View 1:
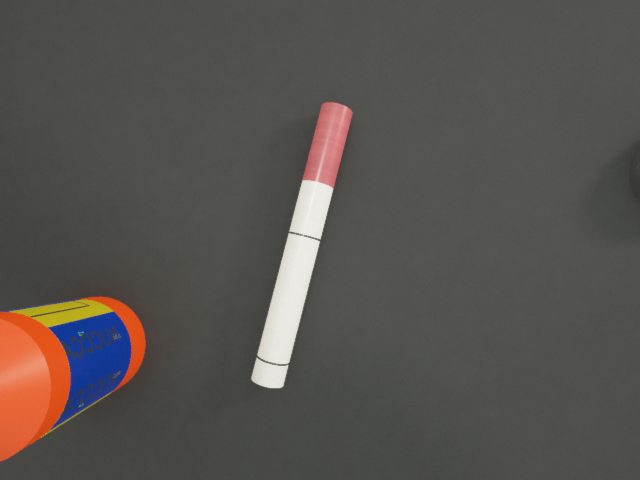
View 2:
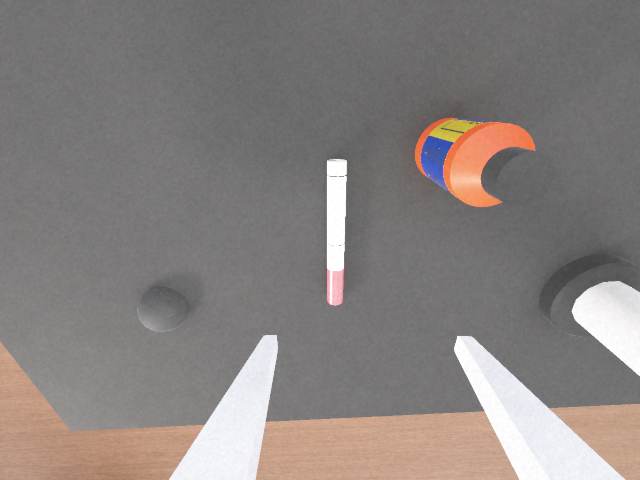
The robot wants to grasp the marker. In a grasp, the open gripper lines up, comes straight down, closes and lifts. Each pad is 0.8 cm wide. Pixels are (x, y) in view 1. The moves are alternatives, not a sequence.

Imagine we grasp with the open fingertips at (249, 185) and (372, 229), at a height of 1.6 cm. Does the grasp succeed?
No

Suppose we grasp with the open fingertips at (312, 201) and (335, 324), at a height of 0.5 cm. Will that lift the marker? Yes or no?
No

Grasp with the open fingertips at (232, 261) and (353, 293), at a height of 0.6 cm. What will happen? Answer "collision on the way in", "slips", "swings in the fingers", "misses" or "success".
success

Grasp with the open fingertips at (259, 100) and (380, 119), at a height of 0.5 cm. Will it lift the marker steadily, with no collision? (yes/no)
yes

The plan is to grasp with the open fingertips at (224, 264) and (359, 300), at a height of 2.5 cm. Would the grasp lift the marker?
No.

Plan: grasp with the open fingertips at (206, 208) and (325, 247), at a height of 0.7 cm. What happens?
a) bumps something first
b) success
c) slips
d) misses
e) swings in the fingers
b

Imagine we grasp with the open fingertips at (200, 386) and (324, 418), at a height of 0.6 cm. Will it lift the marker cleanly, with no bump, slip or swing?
No.

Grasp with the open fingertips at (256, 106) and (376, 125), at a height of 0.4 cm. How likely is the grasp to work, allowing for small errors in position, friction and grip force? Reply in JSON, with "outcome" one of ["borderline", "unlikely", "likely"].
{"outcome": "likely"}

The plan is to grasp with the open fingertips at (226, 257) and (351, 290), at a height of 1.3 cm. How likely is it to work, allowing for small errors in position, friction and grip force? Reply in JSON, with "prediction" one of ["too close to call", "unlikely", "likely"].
{"prediction": "too close to call"}
